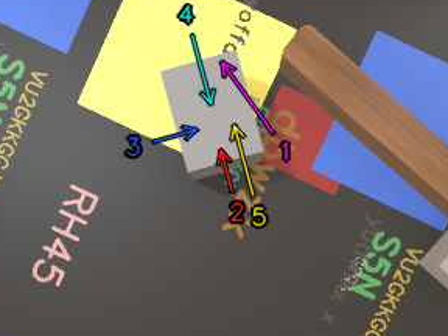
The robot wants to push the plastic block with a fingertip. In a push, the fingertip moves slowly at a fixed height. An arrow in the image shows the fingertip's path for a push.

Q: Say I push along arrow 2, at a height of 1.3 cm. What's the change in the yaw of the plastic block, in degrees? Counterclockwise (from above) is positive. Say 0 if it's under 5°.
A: 0
